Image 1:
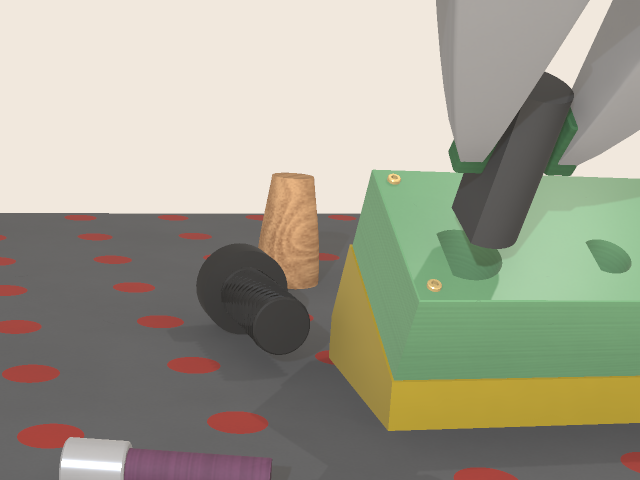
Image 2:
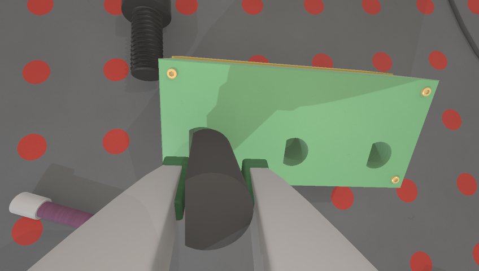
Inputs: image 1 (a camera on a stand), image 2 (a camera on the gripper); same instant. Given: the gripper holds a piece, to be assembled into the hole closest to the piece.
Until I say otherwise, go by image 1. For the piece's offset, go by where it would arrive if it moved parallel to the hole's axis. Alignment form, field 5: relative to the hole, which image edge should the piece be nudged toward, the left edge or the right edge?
Left edge
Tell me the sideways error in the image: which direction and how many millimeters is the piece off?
Right, 1.5 mm
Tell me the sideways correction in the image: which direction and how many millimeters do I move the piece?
Left, 1.5 mm
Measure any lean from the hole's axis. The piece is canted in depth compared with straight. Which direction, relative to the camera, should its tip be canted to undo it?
Away from the camera
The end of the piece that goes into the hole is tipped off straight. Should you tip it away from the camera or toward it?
away
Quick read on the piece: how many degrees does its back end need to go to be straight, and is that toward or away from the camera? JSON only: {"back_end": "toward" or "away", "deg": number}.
{"back_end": "toward", "deg": 6}
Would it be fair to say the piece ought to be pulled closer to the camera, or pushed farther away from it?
pulled
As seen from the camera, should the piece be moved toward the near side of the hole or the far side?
near
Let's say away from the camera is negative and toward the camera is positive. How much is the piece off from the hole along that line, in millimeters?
-3.0 mm
